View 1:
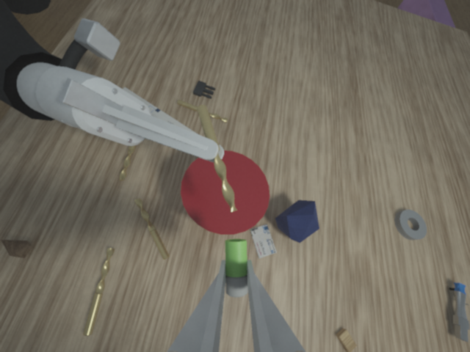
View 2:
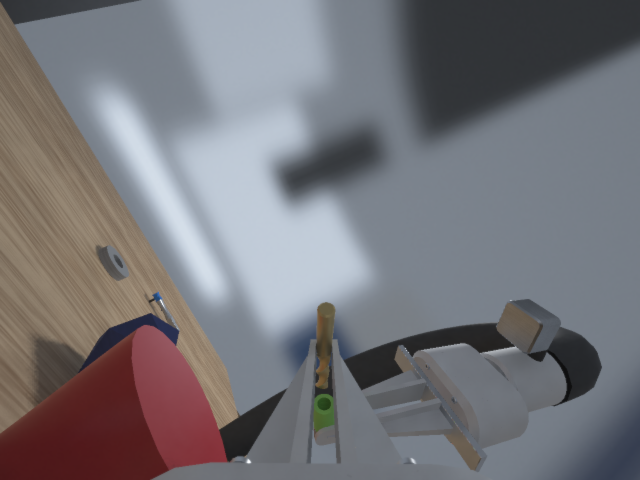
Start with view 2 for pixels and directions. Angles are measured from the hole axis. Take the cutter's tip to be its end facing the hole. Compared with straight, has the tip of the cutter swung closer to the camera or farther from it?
farther

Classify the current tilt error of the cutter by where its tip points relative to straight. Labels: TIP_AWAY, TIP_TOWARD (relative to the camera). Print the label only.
TIP_AWAY

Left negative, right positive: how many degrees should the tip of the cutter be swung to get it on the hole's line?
2°

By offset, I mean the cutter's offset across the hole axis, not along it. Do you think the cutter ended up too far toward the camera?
Yes

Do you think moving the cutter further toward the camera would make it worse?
Yes

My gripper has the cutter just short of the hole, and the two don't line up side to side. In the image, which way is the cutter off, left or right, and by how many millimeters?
Left, 2 mm
